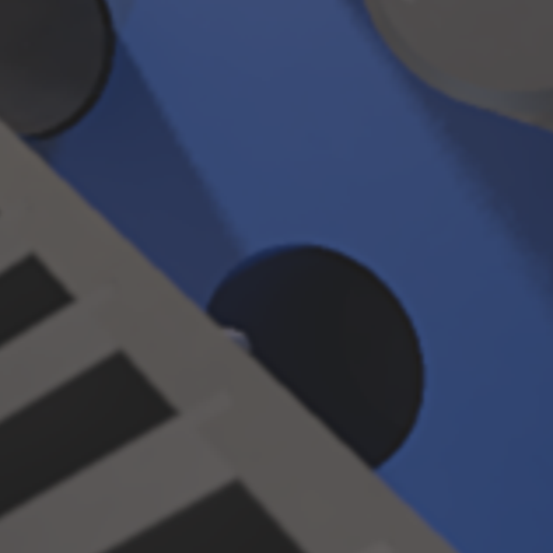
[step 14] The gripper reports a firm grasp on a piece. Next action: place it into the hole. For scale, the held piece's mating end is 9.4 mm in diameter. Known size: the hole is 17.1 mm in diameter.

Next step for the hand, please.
It's lined up and straight, so push it straight in.
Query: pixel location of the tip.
(235, 347)
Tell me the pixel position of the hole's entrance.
(308, 360)
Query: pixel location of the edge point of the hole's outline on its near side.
(420, 344)
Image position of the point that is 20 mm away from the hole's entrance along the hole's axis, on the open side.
(219, 374)
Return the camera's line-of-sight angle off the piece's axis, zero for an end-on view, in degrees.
19°
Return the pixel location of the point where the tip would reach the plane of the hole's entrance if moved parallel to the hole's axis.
(334, 334)
